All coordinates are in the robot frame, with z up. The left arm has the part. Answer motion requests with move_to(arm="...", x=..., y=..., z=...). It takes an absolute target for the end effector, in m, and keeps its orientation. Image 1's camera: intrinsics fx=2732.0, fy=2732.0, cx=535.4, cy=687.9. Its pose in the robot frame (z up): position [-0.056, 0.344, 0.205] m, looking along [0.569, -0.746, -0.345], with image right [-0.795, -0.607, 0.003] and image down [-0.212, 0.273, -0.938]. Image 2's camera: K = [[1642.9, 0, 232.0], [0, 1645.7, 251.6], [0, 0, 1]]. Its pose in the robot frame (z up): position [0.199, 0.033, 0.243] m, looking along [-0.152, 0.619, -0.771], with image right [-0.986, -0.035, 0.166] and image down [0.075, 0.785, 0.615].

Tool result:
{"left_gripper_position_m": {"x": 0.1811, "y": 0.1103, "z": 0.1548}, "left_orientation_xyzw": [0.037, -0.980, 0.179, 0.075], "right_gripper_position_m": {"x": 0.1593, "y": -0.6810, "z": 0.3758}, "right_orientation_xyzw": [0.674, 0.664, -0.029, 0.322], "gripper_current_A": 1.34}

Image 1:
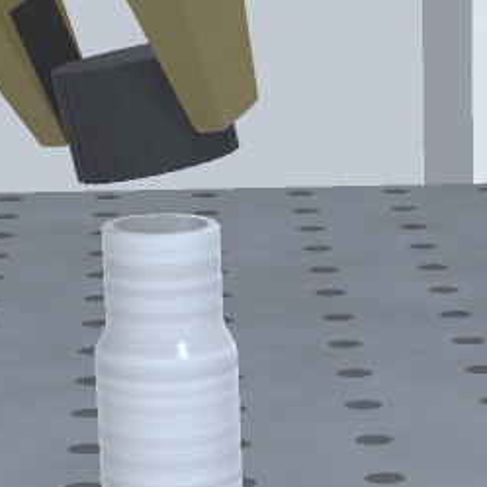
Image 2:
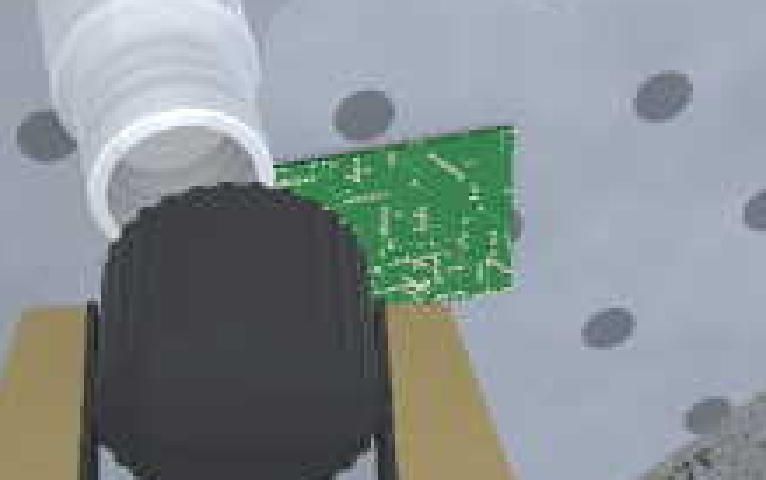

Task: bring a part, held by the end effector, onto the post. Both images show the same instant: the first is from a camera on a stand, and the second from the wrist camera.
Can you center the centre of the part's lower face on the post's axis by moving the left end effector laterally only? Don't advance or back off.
move_to(arm="left", x=0.1840, y=0.1076, z=0.1548)
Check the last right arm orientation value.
[0.674, 0.664, -0.029, 0.322]
